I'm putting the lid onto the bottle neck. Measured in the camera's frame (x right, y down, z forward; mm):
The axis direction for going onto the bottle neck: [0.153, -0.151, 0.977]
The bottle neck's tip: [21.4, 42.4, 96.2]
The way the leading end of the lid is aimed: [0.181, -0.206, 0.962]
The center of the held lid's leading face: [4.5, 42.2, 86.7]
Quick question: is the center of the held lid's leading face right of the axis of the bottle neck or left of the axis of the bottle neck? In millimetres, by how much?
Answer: Left, 15.3 mm

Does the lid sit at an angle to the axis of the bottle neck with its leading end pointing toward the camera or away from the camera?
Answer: Toward

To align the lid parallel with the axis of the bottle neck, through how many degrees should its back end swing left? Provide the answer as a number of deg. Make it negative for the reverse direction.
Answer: -2

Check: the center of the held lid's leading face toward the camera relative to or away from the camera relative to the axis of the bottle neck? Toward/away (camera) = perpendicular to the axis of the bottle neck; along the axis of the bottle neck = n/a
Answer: Toward
